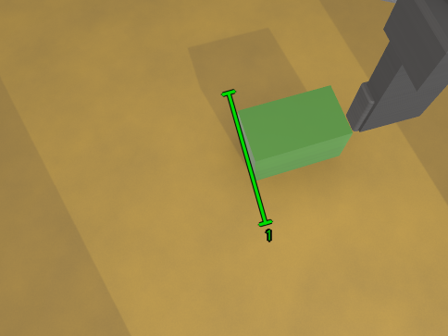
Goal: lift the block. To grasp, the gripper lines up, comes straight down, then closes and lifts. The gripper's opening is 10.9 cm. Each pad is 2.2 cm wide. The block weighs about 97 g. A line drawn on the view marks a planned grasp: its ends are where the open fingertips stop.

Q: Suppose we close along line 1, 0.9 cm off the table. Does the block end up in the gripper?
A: Yes.
